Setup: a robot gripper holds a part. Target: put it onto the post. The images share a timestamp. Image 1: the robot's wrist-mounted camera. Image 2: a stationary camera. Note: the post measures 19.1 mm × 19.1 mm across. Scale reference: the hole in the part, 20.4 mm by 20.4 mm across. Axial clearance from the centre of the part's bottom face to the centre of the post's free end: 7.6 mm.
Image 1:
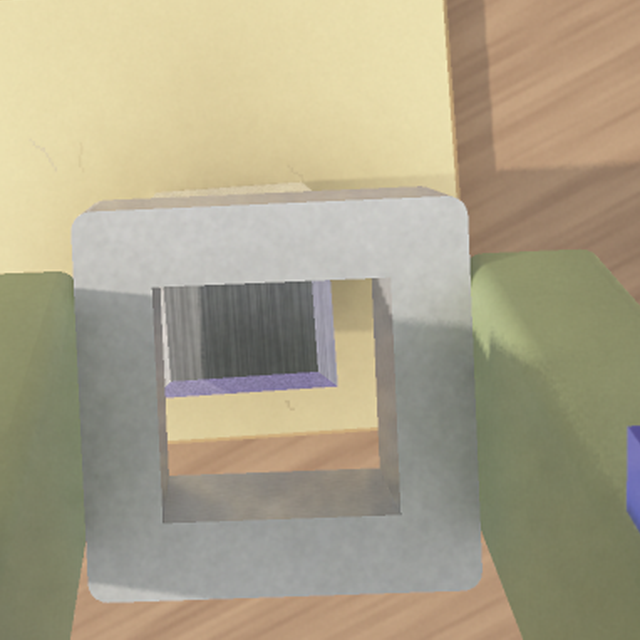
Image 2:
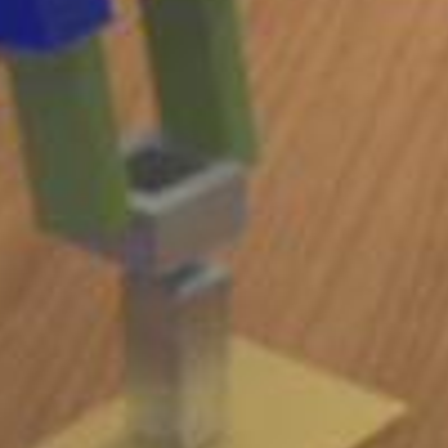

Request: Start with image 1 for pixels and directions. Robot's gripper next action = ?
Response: Shift the part 2.9 mm left and 5.3 mm toward the top of the picture. Then slide it straight on.
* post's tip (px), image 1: (238, 303)
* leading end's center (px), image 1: (269, 367)
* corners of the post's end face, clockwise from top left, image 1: (159, 234), (307, 224), (318, 371), (170, 381)
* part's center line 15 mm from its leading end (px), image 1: (275, 395)
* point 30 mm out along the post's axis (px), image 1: (244, 347)
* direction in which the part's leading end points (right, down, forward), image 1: [0.04, -0.03, 1.00]
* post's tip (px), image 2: (175, 265)
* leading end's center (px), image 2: (151, 235)
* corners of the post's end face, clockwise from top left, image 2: (132, 267), (172, 245), (218, 263), (179, 286)
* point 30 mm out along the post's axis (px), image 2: (173, 155)
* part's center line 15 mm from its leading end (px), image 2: (150, 180)
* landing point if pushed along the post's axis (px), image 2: (152, 262)
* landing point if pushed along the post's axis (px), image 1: (266, 355)
